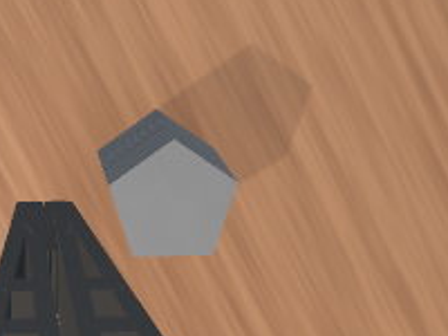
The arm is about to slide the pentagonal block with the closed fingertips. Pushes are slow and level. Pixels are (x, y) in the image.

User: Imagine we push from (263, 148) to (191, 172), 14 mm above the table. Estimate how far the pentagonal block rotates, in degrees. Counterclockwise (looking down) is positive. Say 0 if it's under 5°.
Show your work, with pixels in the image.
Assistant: In the image, it goes mostly left.
The center of mass is at (164, 185).
The push's line passes through the center of mass.
Pushing left, through the center of mass, slides it with almost no turn.
Answer: 0
